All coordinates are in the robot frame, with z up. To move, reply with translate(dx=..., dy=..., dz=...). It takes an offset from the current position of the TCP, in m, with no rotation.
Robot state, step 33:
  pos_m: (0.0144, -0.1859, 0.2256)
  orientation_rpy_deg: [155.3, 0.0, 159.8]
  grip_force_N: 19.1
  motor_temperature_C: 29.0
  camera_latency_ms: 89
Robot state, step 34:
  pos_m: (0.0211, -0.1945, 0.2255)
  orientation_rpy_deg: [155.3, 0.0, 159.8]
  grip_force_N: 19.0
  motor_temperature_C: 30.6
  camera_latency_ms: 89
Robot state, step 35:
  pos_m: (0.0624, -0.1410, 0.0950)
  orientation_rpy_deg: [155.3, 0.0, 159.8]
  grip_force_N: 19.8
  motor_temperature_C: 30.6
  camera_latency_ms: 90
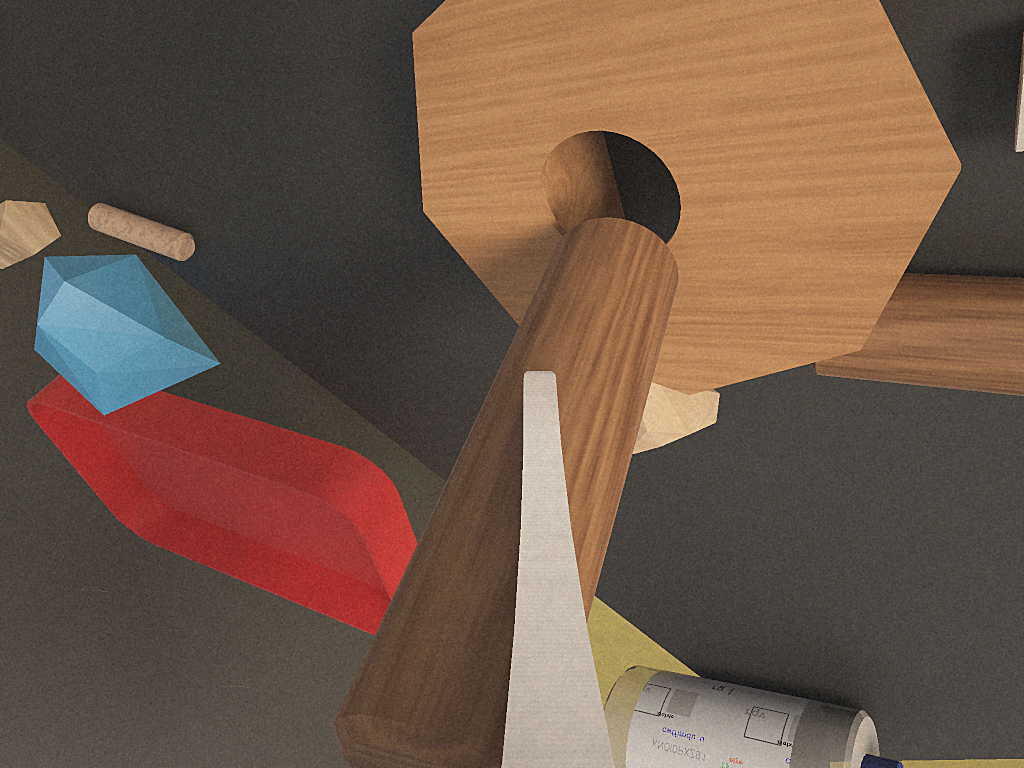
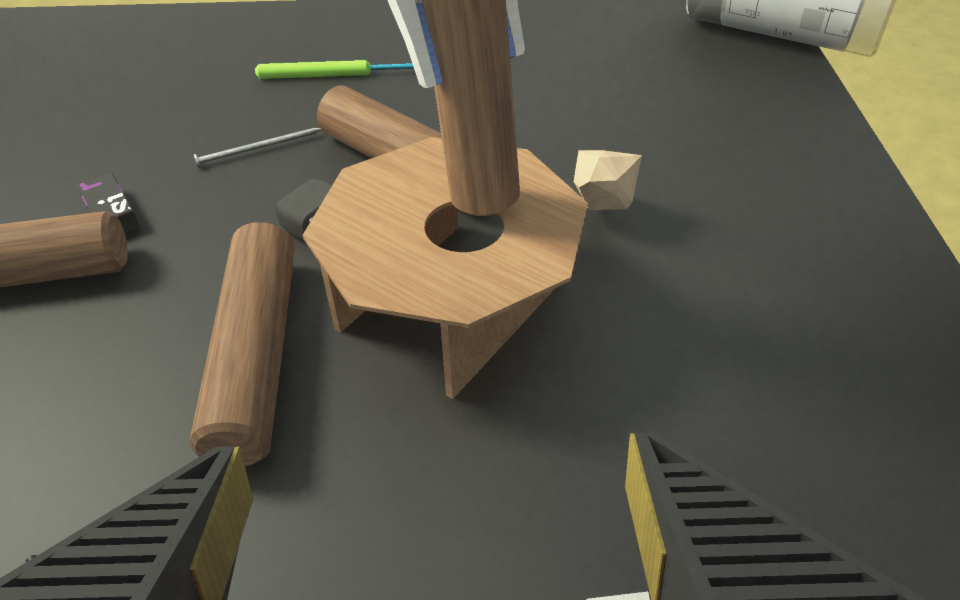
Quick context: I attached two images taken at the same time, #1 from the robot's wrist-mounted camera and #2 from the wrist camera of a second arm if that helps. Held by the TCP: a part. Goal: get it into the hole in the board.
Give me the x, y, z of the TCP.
(0.0624, -0.1410, 0.0950)
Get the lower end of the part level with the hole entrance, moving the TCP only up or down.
translate(dx=0.0000, dy=0.0000, dz=-0.0034)
